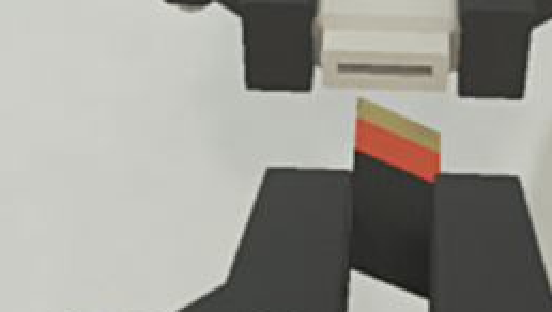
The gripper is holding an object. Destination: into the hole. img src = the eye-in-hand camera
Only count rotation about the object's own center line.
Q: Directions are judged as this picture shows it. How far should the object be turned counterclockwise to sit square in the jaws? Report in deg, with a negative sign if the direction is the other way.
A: 26
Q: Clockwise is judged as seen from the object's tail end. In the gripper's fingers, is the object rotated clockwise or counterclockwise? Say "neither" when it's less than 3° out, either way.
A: clockwise
